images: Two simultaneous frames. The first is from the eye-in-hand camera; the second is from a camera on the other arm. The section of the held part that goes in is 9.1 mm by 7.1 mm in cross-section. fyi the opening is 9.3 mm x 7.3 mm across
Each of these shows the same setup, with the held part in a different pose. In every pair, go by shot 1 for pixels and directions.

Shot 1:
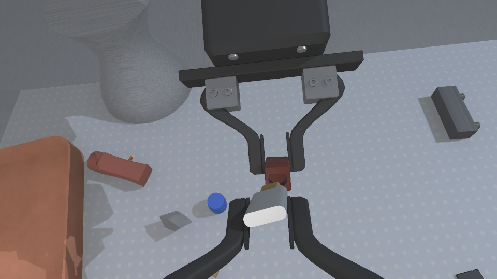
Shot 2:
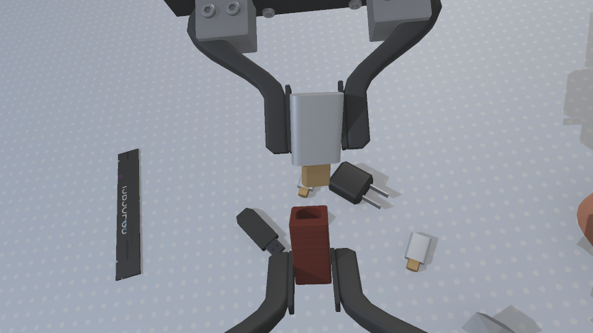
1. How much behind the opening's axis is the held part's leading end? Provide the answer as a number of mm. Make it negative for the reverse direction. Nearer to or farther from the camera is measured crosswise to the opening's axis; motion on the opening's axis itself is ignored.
2
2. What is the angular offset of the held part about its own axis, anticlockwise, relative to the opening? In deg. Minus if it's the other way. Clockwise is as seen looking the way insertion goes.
16
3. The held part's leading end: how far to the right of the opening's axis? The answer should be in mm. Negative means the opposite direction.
-3
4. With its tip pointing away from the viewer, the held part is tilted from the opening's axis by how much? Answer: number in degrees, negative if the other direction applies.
-3

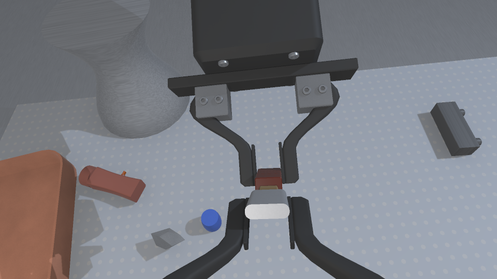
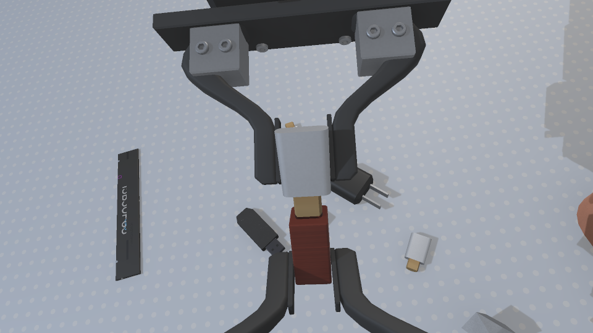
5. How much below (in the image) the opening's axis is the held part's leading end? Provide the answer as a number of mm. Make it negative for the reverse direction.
0
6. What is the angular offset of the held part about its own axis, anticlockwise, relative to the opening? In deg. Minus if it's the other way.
0
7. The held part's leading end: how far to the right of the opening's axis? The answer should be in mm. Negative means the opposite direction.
0
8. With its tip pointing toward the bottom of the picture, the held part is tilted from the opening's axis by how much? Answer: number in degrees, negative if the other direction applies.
0

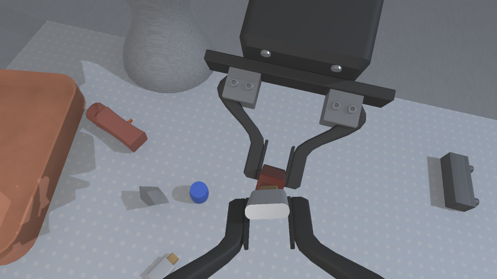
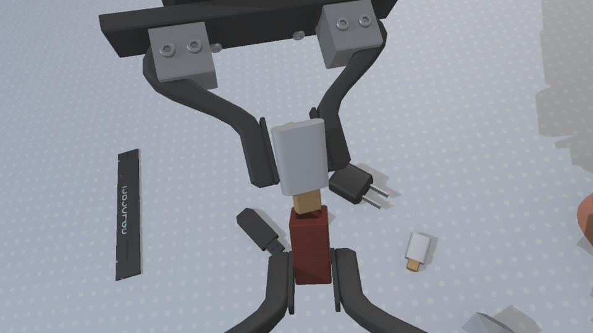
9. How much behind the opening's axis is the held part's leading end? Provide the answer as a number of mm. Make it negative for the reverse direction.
0
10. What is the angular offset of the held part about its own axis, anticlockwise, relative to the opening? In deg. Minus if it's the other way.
19
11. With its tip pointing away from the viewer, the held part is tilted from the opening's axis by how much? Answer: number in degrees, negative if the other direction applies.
2
